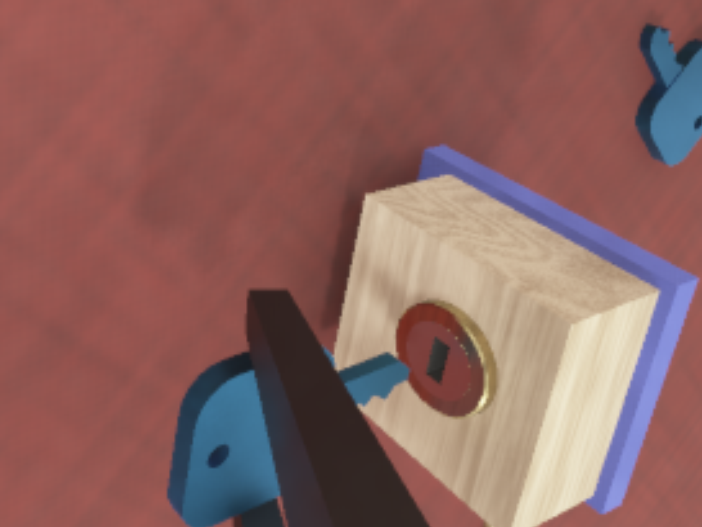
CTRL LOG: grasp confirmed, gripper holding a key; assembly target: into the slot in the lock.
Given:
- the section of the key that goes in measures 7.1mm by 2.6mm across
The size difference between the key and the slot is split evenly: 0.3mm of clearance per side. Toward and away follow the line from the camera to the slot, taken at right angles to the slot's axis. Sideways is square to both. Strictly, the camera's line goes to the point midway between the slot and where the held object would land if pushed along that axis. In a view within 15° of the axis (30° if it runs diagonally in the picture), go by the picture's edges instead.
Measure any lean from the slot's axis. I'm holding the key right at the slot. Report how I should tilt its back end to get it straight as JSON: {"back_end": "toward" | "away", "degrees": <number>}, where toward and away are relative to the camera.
{"back_end": "away", "degrees": 2}
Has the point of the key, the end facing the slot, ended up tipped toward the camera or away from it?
Away from it
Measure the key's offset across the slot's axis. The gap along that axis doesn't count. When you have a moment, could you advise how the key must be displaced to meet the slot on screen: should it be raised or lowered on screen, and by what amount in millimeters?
Lowered, 0.6 mm
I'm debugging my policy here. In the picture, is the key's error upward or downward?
Upward
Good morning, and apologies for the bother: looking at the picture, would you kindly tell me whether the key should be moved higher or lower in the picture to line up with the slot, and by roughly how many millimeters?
Lower, by 0.6 mm
